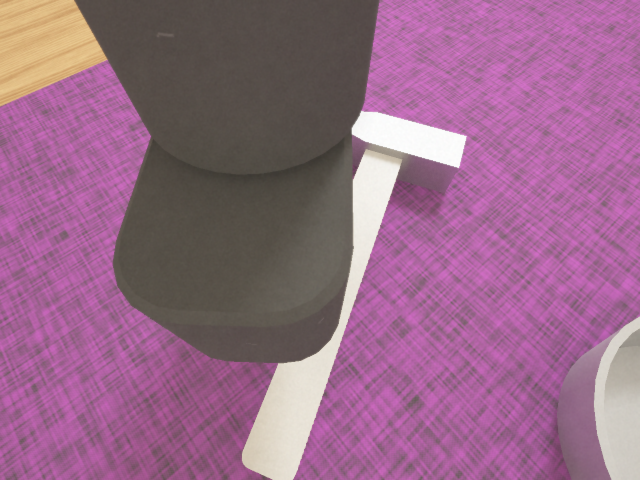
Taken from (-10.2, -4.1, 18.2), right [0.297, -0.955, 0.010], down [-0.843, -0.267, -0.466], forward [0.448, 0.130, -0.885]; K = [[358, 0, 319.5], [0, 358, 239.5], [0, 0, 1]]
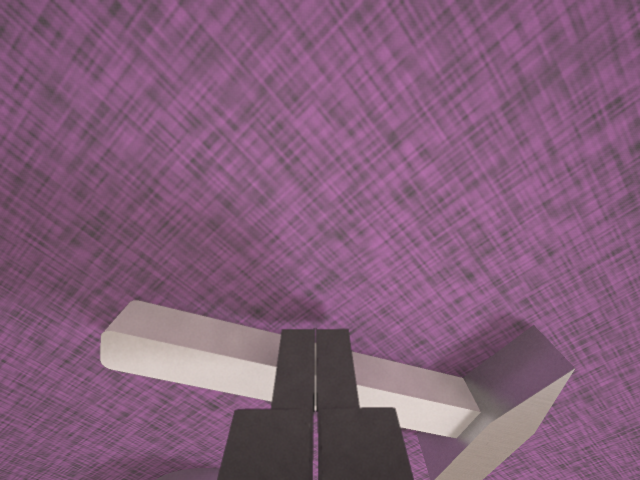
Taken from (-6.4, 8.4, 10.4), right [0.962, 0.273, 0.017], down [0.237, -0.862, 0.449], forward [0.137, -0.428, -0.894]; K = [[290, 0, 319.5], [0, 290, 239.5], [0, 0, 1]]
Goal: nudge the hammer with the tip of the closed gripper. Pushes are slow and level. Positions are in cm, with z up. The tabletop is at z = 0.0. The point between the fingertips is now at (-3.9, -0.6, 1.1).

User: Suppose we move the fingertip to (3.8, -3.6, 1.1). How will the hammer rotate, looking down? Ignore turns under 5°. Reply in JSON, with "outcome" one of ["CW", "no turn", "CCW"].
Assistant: {"outcome": "CCW"}

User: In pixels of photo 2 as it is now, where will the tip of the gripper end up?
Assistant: (445, 407)

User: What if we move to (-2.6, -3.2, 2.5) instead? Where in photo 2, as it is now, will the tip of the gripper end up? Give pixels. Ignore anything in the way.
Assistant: (328, 409)

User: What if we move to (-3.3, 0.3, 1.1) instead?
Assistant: (335, 325)

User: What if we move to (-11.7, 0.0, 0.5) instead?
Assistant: (135, 278)

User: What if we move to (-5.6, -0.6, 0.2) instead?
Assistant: (279, 315)
